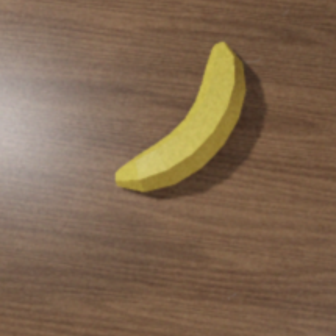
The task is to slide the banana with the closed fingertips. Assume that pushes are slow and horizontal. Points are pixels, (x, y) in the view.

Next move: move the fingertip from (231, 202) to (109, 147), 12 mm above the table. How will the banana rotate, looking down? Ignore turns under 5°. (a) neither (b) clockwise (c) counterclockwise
b
